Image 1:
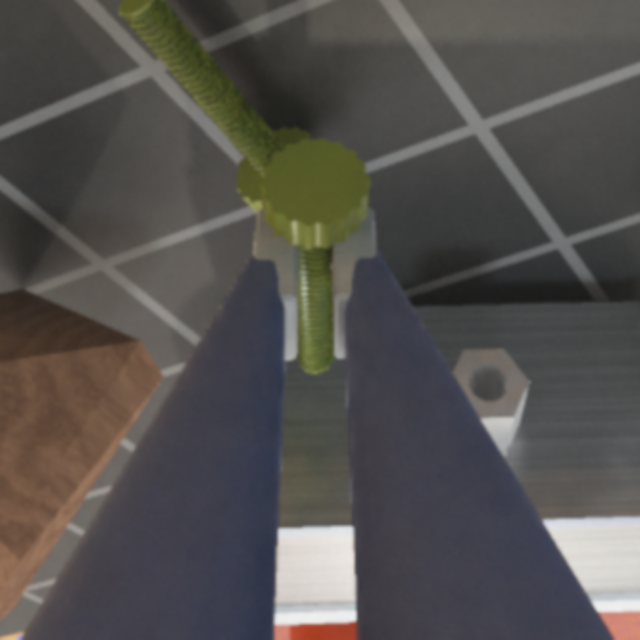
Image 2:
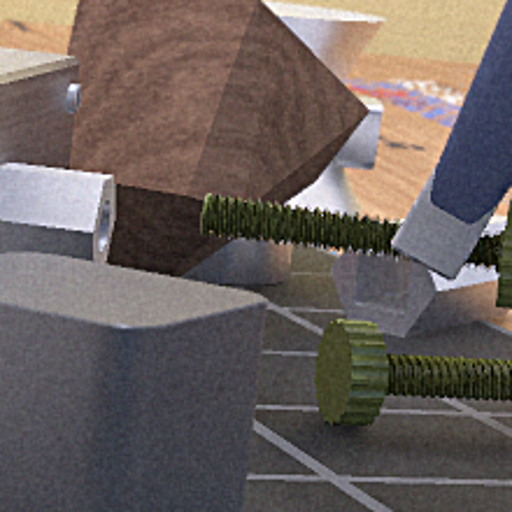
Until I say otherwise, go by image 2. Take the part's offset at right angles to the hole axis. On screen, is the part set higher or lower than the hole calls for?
higher
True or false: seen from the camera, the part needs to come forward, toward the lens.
True
